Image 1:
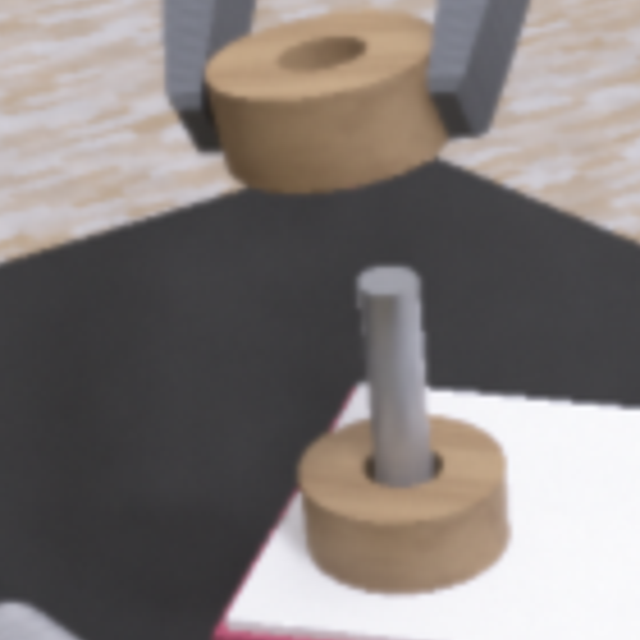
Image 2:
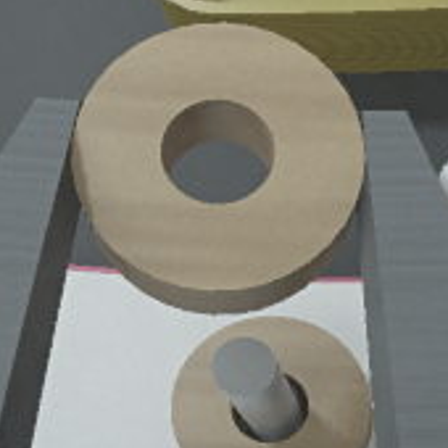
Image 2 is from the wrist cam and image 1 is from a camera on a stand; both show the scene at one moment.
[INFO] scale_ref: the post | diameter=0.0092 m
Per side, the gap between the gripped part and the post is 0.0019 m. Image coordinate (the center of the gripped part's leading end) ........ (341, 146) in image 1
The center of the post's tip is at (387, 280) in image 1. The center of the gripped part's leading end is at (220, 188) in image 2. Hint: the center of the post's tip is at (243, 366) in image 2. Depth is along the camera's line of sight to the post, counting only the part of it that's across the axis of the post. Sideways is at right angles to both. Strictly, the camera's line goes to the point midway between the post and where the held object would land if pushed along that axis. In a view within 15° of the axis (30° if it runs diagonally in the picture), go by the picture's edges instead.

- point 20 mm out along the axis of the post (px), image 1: (377, 160)
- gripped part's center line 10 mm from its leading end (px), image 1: (327, 79)
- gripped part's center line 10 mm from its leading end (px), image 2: (218, 162)
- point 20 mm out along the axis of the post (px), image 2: (223, 333)
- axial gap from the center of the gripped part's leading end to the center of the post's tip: 0.030 m
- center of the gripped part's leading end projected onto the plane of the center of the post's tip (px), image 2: (250, 260)
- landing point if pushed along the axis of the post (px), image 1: (358, 333)

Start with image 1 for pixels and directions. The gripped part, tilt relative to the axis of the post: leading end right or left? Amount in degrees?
right, 6 degrees

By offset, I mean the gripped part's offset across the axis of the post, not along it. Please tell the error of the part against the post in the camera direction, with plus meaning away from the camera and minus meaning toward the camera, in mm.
-16 mm

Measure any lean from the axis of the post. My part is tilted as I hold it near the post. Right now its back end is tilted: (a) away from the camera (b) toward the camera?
a
